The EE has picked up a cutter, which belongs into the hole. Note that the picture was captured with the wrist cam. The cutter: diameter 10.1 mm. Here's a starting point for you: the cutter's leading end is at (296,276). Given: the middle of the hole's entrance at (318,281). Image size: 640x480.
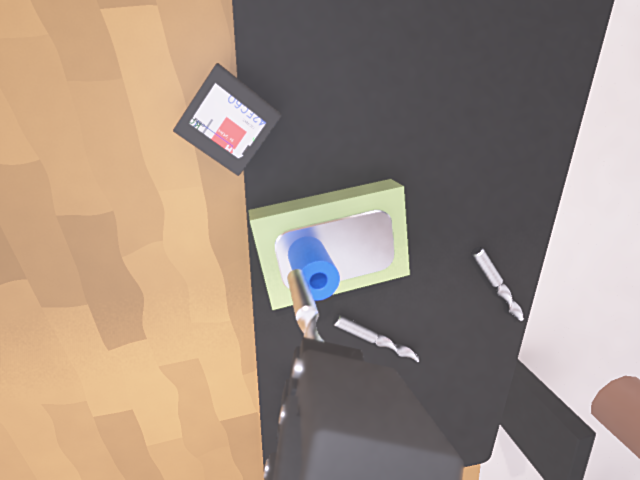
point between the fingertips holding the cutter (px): (321,377)
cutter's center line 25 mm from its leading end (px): (302,300)
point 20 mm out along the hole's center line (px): (327,299)
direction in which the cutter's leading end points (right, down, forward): [-0.19, -0.38, 0.91]
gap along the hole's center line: 0 mm
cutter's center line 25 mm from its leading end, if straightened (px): (304,300)
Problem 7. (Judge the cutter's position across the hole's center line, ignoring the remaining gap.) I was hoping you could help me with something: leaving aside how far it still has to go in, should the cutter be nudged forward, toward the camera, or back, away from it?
back
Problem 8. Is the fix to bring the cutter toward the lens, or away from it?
Away from the lens, 8 mm.
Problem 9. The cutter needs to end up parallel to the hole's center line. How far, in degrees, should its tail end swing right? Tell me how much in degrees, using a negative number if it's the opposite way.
1
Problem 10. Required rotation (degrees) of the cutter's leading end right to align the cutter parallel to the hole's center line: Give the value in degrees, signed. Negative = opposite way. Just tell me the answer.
-1
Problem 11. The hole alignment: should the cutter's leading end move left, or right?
right
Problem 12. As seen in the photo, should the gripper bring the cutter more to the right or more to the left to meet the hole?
It should bring it more to the right.
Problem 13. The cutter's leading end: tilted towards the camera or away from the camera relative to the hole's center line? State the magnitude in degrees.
away, 1°
